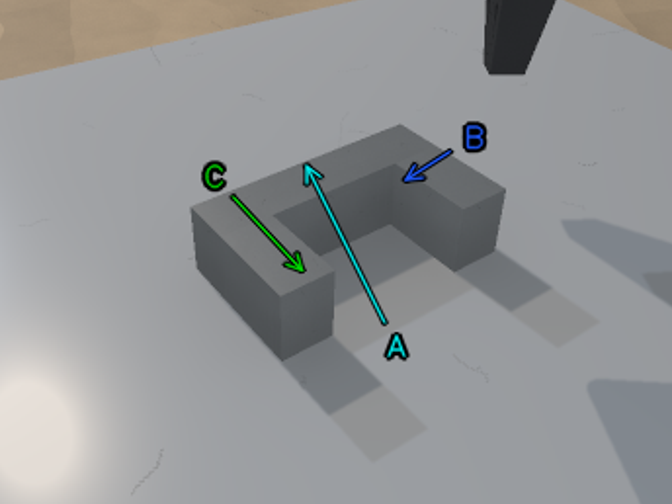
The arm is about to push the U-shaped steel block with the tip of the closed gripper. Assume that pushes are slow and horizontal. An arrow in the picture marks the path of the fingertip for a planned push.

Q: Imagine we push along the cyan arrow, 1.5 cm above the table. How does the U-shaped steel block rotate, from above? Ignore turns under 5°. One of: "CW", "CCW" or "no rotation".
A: CW
